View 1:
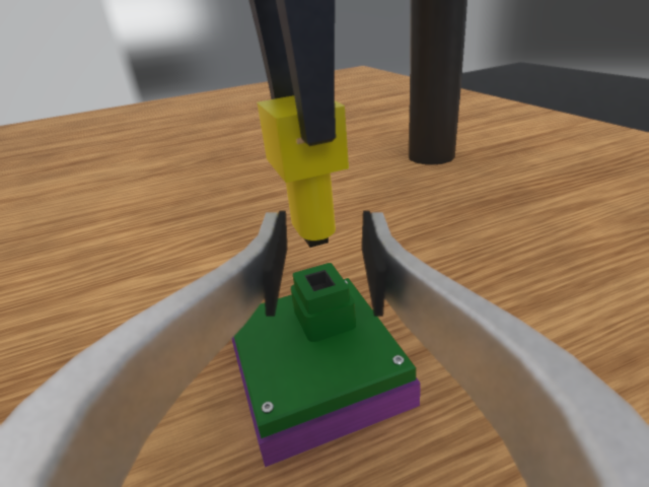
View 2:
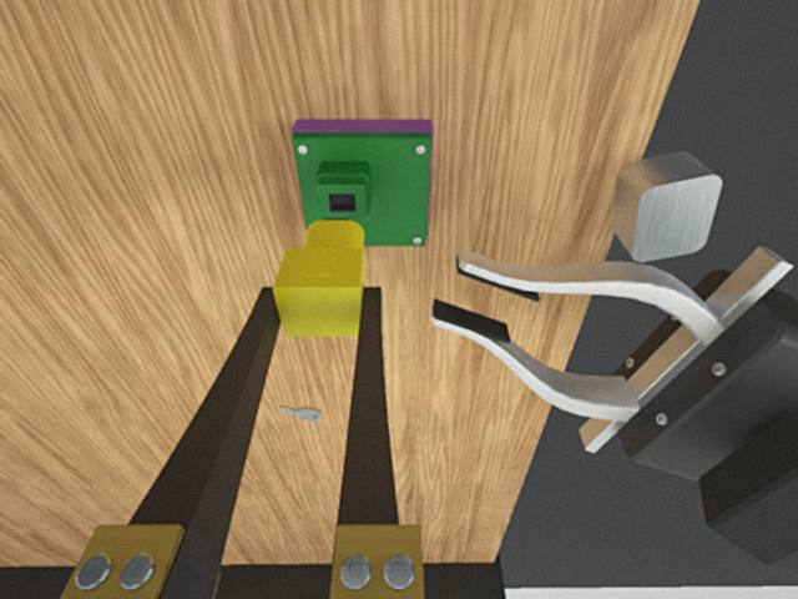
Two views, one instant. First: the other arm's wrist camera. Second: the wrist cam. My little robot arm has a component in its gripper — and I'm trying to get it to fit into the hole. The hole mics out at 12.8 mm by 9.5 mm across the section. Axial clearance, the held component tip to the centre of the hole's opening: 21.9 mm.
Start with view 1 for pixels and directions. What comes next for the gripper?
It's lined up and straight, so slide it straight in.
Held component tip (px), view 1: [314, 239]
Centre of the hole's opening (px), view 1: [319, 280]
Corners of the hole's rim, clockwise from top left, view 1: [305, 275], [324, 270], [334, 284], [314, 290]
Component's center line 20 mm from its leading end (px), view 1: [309, 198]
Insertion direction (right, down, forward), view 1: [0.09, 0.86, 0.51]
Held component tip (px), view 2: [337, 226]
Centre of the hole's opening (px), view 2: [342, 202]
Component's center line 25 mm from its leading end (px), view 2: [331, 258]
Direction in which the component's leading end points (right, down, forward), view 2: [0.00, -0.65, 0.76]
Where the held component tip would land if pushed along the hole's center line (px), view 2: [342, 202]
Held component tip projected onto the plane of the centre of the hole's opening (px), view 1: [319, 280]
